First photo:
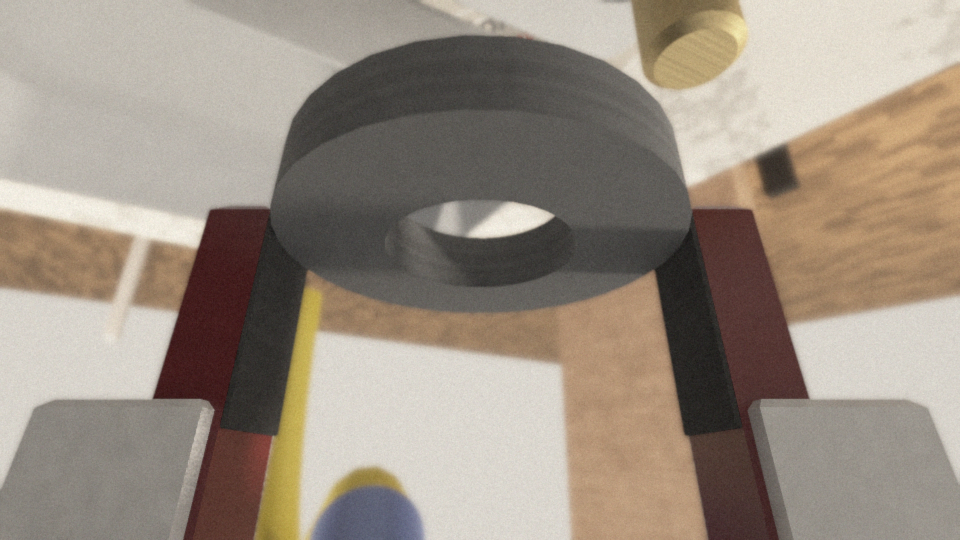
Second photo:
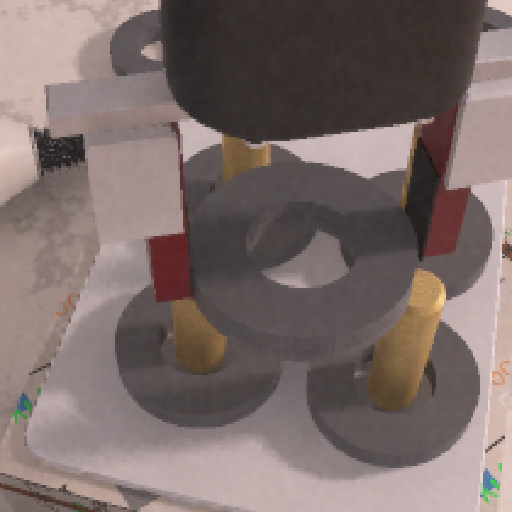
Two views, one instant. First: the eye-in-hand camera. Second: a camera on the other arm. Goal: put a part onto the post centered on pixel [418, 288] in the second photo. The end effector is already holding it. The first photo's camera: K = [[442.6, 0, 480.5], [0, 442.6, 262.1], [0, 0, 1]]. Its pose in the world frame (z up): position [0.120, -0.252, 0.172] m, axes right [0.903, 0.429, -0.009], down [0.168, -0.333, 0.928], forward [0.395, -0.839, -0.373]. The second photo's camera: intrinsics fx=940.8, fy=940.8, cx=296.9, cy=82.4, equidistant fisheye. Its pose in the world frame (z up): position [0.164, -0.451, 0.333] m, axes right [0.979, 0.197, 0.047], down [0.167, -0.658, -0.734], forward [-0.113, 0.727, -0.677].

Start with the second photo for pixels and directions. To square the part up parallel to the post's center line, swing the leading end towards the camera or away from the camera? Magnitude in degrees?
away, 3°

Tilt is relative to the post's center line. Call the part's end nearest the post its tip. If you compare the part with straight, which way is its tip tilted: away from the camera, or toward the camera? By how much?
Toward the camera, 3 degrees

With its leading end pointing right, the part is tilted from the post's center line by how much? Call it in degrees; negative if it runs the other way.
1

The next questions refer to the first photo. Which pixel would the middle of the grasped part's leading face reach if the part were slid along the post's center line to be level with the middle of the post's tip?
(482, 73)

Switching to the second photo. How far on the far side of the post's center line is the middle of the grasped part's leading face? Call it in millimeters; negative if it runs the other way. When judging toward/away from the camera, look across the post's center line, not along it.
-18.3

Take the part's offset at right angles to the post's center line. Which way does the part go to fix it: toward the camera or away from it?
Away from the camera, 18.3 mm.

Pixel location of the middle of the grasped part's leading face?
(300, 268)

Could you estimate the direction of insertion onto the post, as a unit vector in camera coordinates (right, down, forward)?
[-0.05, 0.73, 0.68]

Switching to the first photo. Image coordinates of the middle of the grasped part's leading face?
(481, 195)

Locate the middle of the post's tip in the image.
(694, 61)

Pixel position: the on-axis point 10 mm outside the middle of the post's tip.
(704, 107)

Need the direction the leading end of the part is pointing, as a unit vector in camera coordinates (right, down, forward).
[0.00, -0.91, 0.42]

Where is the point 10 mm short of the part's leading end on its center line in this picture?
(481, 251)

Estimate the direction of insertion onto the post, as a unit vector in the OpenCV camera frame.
[0.01, -0.93, 0.37]

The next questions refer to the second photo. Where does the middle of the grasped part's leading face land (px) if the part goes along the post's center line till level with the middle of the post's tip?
(296, 321)
